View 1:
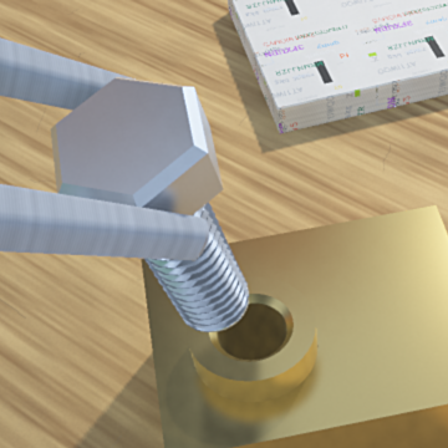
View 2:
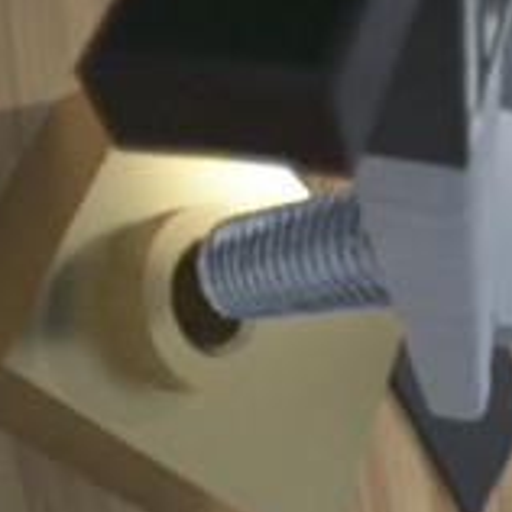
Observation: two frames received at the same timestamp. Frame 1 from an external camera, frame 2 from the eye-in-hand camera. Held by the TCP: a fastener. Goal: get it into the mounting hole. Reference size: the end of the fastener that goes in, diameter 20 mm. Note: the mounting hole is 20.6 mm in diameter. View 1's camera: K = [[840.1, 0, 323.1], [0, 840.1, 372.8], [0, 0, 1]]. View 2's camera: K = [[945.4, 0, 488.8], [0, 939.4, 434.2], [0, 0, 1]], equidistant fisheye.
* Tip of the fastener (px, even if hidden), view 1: [215, 301]
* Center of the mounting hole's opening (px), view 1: [251, 326]
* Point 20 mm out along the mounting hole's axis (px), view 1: [243, 282]
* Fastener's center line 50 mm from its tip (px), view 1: [154, 190]
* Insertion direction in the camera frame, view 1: [0.03, 0.55, 0.84]
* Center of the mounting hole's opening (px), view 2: [217, 296]
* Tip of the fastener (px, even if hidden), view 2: [241, 267]
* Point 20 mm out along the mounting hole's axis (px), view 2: [290, 286]
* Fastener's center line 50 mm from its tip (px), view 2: [438, 236]
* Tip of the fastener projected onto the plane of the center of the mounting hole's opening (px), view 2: [187, 276]
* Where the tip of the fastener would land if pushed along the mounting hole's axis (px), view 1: [222, 334]

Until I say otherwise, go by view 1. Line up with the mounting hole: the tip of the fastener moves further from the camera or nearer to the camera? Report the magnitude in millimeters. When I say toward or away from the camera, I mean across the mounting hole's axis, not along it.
Further, 0.8 mm

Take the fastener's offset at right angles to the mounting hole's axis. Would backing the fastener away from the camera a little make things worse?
No

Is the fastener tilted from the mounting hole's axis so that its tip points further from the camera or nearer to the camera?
Further

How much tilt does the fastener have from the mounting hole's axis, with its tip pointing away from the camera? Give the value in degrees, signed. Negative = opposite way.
7

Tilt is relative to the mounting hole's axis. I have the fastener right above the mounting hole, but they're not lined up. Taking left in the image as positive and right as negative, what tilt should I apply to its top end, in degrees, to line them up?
-9°

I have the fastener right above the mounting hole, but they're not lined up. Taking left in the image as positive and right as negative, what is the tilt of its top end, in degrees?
9°

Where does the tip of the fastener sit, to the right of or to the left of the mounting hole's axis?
Left

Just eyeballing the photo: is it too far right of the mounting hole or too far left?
It's too far left.
